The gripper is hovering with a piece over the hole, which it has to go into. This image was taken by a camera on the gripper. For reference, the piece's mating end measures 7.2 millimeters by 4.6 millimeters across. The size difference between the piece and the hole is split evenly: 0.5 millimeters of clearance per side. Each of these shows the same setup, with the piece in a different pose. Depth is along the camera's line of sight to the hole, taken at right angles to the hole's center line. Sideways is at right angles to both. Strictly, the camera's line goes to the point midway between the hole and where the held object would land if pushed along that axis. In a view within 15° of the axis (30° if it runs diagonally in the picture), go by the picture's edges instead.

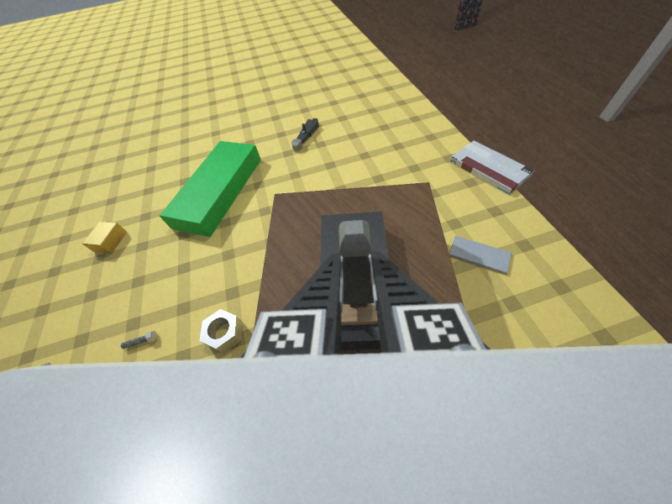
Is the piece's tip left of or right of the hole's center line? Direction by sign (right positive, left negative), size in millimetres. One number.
0.0
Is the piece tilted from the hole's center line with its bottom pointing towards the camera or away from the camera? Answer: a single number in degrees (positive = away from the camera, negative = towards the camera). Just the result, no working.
0
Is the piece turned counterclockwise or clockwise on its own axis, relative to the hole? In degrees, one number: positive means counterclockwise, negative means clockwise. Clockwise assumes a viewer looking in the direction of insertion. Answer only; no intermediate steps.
0
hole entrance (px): [358, 302]
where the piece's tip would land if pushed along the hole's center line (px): [358, 302]

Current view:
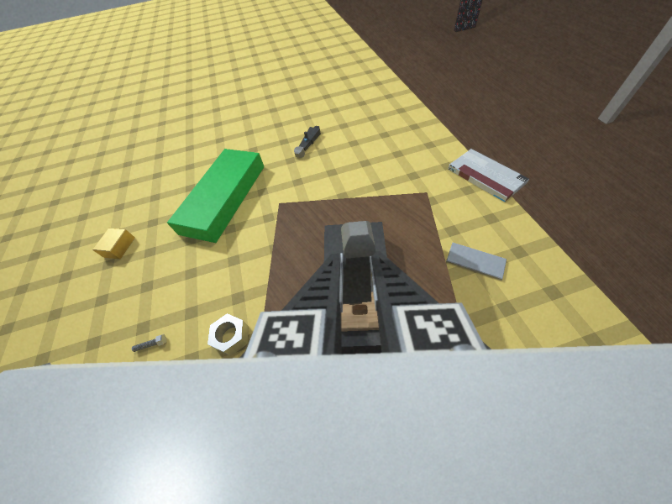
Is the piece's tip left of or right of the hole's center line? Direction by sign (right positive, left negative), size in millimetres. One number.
-2.3
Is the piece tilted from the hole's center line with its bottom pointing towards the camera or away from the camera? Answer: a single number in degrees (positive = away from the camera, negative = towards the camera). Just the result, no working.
1
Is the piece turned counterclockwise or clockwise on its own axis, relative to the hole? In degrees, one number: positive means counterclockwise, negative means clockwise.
4
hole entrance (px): [359, 309]
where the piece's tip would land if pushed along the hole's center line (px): [355, 309]

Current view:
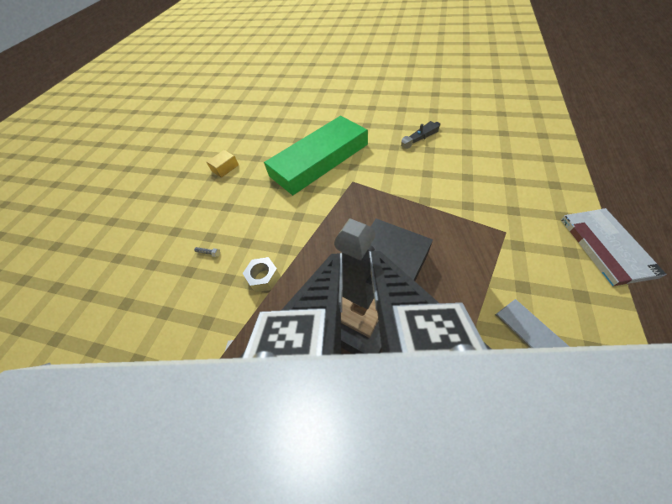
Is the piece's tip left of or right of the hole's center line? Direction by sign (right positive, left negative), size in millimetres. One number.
0.0
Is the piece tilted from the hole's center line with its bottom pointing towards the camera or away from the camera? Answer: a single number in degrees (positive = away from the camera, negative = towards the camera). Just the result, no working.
0
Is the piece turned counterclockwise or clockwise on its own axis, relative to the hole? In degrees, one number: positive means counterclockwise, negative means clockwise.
0
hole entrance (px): [358, 308]
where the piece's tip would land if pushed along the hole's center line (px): [358, 308]

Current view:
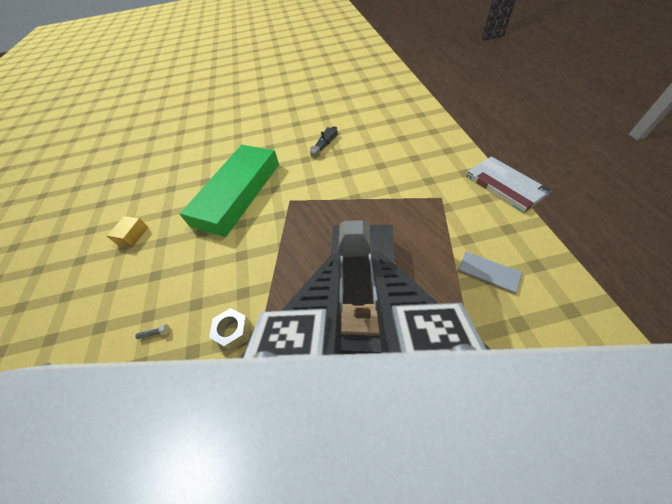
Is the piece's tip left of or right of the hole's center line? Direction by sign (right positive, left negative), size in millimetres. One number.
-2.0
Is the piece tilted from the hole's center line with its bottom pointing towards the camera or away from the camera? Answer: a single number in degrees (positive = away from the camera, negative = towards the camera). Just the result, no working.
1
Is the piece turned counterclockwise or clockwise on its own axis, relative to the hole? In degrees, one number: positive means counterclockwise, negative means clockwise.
2
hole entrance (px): [362, 313]
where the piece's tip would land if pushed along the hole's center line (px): [358, 308]

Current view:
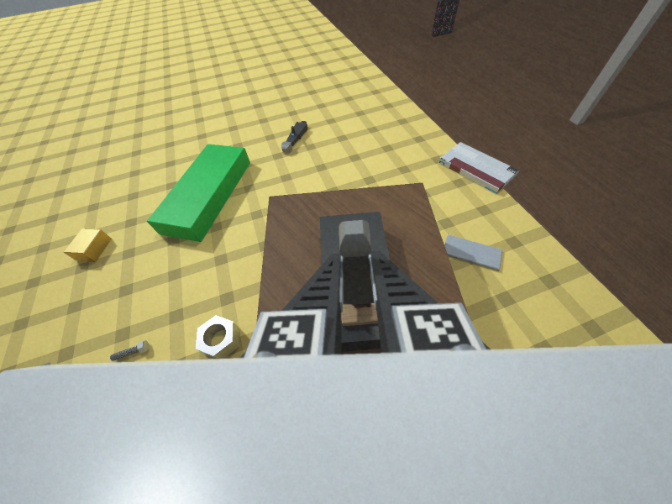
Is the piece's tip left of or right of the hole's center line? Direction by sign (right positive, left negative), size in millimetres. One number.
-2.2
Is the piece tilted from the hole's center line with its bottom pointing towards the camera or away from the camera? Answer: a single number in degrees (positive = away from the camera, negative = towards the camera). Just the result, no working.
1
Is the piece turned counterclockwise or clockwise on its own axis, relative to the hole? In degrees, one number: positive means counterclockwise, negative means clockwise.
-3
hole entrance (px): [362, 302]
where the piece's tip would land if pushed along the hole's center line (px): [358, 302]

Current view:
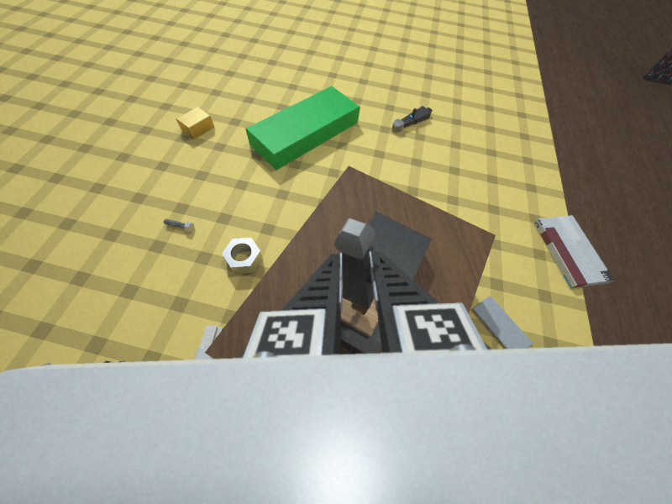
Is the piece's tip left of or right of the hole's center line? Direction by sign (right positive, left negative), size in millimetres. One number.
-1.7
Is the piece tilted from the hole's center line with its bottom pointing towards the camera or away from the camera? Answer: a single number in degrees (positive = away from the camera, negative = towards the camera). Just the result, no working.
-1
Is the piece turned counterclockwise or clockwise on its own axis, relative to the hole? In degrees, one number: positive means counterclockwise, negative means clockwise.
3
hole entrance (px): [359, 307]
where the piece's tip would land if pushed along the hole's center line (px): [357, 305]
